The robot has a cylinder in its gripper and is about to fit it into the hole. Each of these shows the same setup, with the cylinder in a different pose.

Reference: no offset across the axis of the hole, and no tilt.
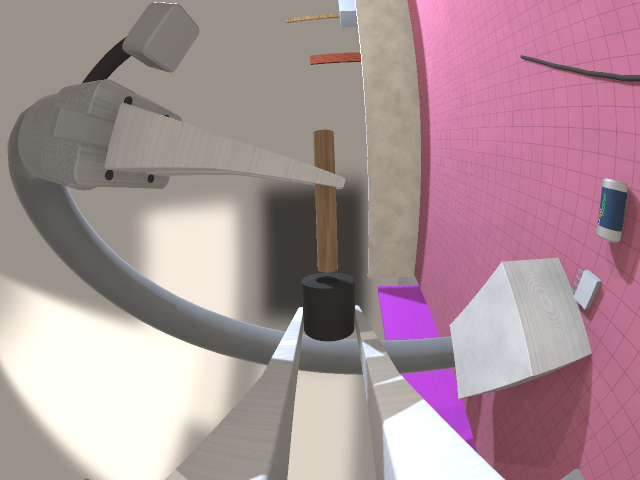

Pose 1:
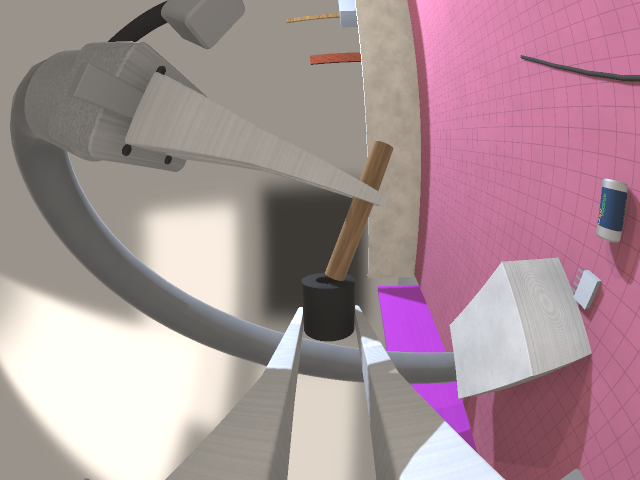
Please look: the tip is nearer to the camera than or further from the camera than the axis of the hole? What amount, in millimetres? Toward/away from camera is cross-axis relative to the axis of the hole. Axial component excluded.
2 mm nearer

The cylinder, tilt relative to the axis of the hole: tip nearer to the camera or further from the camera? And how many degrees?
1° further

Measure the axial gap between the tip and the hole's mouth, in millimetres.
2

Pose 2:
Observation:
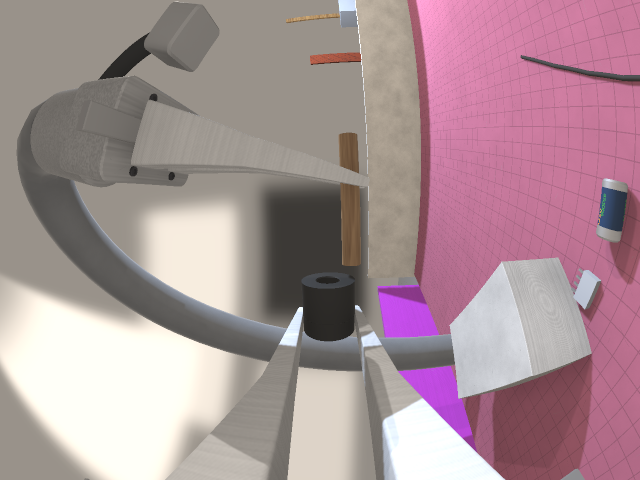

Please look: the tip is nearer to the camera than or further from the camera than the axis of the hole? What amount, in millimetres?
7 mm further

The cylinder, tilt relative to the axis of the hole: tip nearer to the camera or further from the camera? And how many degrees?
0°

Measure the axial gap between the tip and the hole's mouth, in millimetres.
5

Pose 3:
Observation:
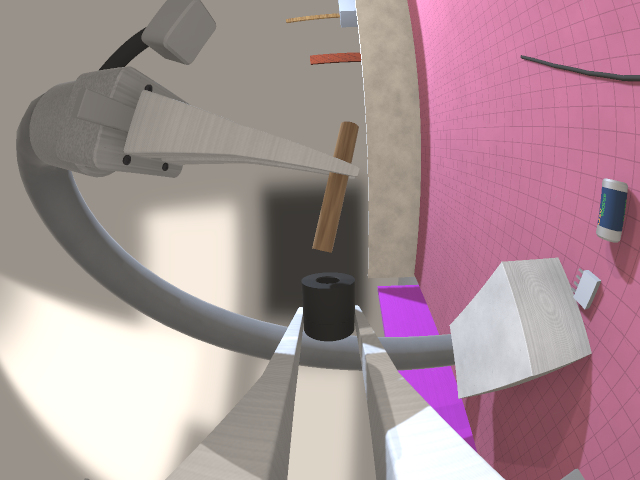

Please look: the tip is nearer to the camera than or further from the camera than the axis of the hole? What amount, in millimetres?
0 mm

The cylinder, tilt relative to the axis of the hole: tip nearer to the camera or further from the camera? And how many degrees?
10° nearer

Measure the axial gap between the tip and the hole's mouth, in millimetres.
13

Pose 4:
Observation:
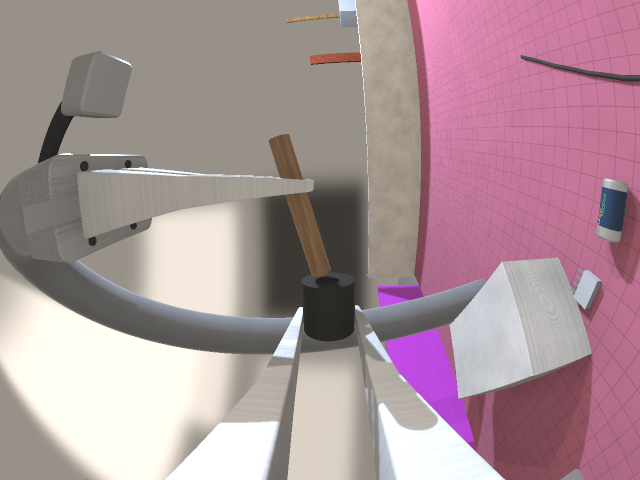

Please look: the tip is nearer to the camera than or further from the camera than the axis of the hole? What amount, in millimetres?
0 mm

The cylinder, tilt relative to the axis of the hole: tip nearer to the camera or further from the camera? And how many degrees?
7° further

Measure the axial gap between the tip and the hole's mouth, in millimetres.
4

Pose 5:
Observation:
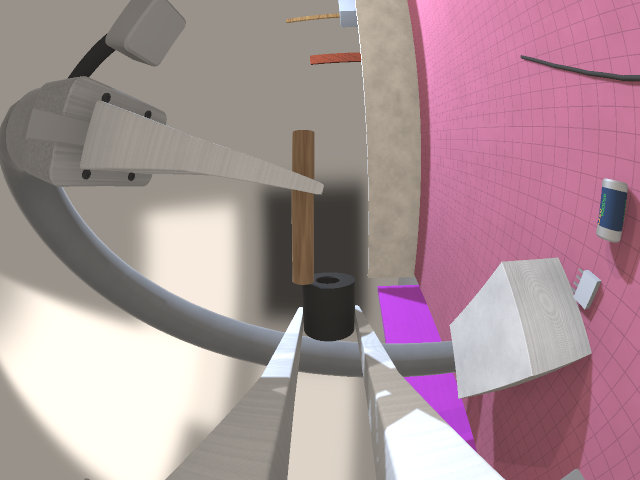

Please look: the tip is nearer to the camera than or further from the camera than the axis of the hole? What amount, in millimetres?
8 mm nearer

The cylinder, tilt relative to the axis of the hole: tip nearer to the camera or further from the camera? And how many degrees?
1° further

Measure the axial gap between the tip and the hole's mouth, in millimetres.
2

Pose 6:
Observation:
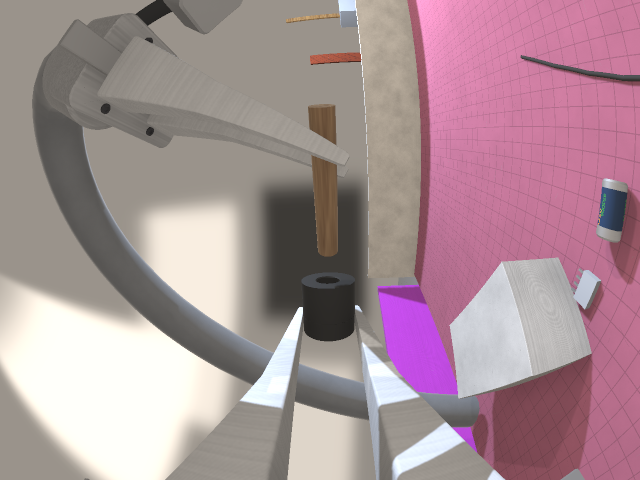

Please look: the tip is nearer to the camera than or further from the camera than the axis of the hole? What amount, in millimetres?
0 mm

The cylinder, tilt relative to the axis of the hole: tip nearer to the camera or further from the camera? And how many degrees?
30° further

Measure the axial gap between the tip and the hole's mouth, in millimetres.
13

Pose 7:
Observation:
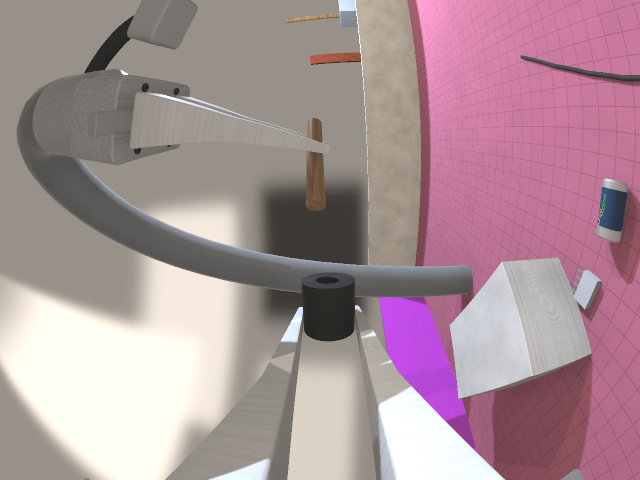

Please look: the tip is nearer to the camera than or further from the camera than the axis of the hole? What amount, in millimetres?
7 mm further

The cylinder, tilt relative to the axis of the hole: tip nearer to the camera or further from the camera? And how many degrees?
34° nearer

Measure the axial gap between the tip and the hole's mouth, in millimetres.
32
